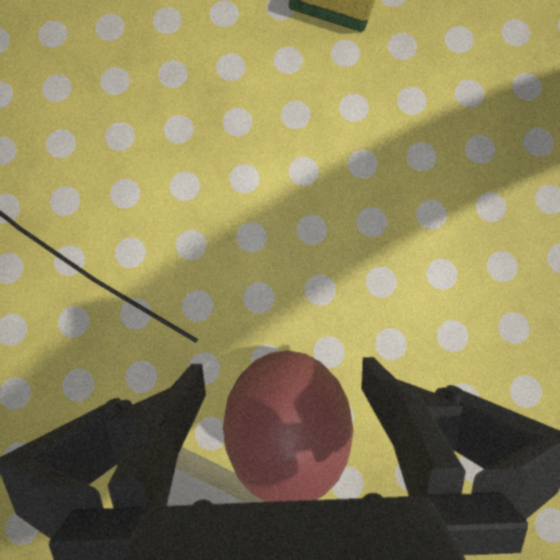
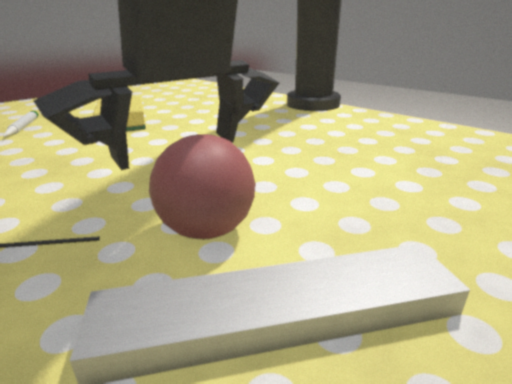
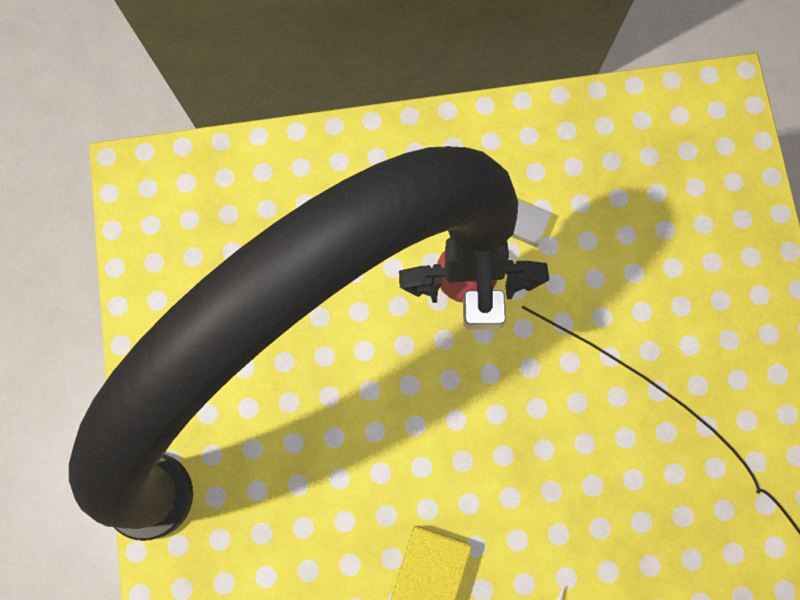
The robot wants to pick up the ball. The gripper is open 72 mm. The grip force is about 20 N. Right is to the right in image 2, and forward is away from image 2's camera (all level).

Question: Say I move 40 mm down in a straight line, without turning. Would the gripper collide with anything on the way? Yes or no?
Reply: Yes
